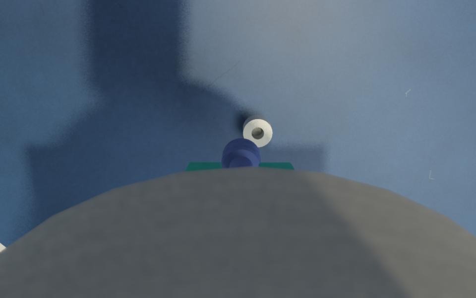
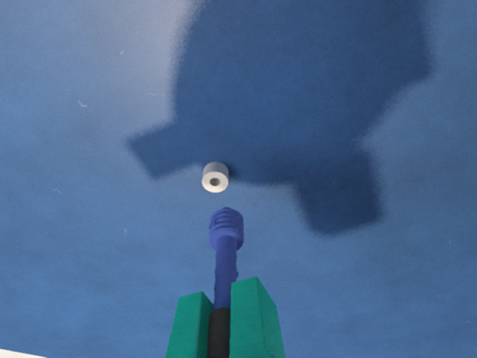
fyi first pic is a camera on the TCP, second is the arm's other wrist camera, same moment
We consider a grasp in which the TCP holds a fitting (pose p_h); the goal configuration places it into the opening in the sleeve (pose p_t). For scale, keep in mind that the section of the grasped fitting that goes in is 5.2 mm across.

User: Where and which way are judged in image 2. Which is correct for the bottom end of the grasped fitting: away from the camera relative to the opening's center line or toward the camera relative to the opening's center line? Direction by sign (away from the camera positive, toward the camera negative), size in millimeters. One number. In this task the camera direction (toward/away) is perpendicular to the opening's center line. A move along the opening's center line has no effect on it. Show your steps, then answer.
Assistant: Image 2: tip at [226, 211], opening at [215, 182]
Image 1: tip at [241, 151], opening at [257, 133]
Let g be the gap along the axis, d the offset away from image 2's camera, and s the offset to the right in image 2
s ≈ 6.4 mm
In image 2 it looks 12.2 mm out along the axis: 0.62 g + 0.78 d - 0.02 s = 12.2
In image 1 it looks 5.9 mm out along the axis: 0.27 g - 0.74 d - 0.62 s = 5.9
Solving: g = 25.1 mm, d = -4.2 mm
Answer: -4.2

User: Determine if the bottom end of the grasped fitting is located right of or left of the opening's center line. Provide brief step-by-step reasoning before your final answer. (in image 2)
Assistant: Tip at [226, 211], opening at [215, 182]
Gap along the axis ≈ 25.1 mm
Pushed straight in, it lands at [228, 176]
Its miss has a component of 13.0 px right
Scale that way ≈ 2.01 px/mm
Offset = 13.0 / 2.01 = 6.5 mm
Answer: right
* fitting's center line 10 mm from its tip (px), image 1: [241, 159]
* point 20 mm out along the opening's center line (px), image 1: [260, 146]
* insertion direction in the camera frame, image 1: [-0.01, -0.30, 0.95]
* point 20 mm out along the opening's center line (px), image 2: [212, 209]
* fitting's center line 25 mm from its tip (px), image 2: [226, 255]
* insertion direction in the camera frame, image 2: [0.01, -0.60, 0.80]
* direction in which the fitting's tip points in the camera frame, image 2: [-0.01, -0.60, 0.80]
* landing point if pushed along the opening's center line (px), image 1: [240, 134]
